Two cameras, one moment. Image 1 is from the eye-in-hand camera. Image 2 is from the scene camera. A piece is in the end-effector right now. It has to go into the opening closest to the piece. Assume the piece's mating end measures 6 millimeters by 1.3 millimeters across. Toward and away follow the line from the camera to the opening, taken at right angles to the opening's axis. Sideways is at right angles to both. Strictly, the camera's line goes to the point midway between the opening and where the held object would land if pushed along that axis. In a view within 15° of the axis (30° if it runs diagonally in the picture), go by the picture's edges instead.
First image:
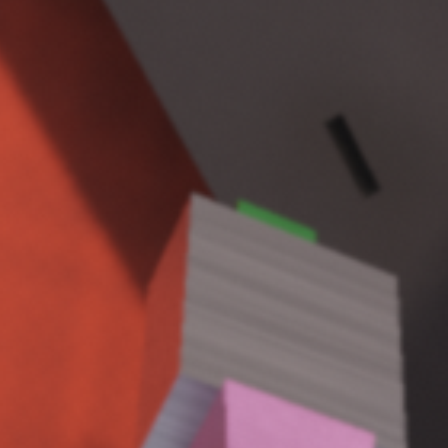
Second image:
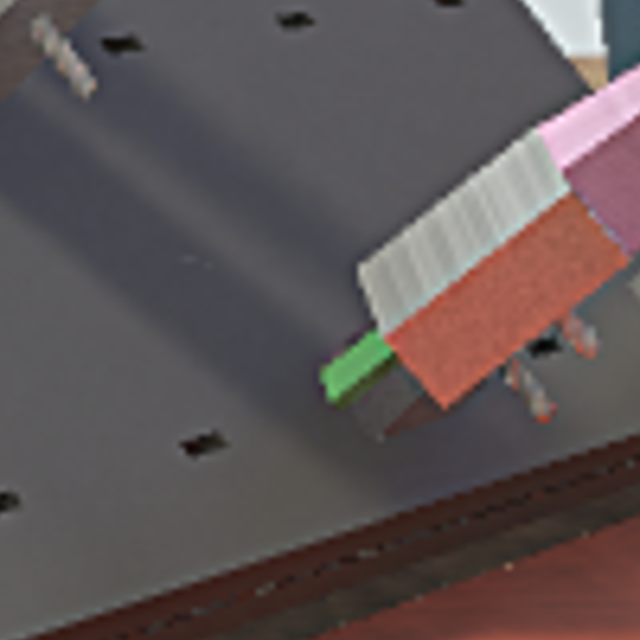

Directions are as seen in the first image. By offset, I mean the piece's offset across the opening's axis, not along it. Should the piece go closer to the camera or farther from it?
Closer

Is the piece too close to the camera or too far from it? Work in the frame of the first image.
Too far

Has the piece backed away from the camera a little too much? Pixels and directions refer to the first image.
Yes

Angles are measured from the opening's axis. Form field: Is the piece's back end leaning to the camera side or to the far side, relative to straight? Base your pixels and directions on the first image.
The back end leans 10° to the far side.

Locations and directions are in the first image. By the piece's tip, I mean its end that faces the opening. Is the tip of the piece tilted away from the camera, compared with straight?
No

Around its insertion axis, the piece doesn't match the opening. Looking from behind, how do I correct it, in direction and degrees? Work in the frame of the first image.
Clockwise by 34°

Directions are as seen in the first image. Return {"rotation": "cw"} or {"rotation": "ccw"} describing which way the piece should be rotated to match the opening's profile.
{"rotation": "cw"}

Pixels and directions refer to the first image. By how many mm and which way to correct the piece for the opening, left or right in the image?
2.5 mm right

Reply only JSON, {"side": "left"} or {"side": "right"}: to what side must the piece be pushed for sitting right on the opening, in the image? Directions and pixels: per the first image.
{"side": "right"}

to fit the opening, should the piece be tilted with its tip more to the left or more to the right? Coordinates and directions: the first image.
right

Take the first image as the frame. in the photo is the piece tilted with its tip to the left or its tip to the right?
left
